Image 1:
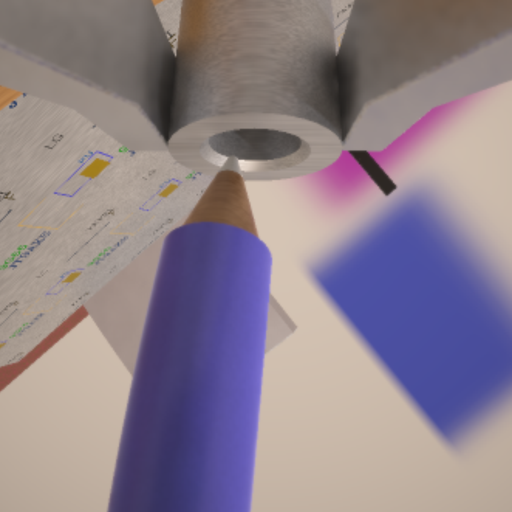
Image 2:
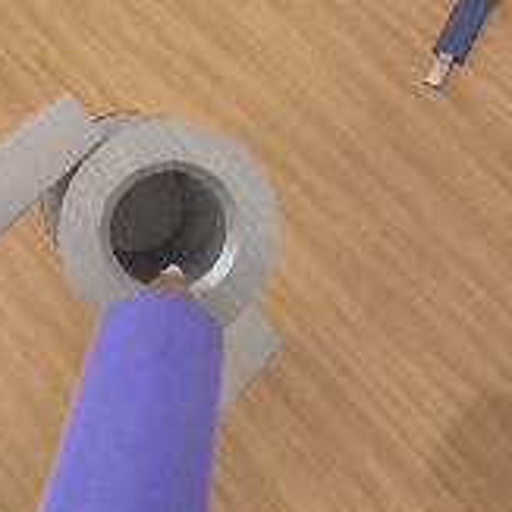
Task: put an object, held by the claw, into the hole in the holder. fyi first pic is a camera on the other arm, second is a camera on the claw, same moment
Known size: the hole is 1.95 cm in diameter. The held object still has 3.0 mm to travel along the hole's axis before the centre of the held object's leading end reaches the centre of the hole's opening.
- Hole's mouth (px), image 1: [255, 152]
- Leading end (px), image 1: [232, 158]
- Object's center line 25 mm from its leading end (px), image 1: [215, 263]
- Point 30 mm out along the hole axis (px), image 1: [254, 297]
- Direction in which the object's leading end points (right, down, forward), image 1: [0.07, -0.74, 0.66]
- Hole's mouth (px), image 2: [170, 232]
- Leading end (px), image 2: [173, 270]
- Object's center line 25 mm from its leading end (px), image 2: [157, 354]
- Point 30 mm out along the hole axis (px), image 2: [208, 262]
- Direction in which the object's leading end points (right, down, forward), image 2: [0.13, -0.42, 0.90]
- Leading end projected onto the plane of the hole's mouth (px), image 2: [170, 267]
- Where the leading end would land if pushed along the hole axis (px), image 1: [233, 145]
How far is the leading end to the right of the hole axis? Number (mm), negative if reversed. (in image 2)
0.0
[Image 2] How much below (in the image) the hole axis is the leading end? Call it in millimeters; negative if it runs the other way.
+5.7
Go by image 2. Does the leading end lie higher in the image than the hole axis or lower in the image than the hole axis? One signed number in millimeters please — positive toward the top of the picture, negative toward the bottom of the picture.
-5.7
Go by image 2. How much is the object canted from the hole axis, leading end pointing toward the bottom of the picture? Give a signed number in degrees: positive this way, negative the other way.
-18
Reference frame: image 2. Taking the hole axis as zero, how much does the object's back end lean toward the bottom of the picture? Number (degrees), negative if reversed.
+18
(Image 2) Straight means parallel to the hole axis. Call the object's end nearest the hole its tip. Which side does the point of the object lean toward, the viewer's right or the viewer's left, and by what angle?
The viewer's right, 15°
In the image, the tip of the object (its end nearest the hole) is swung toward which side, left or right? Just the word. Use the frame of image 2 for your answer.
right
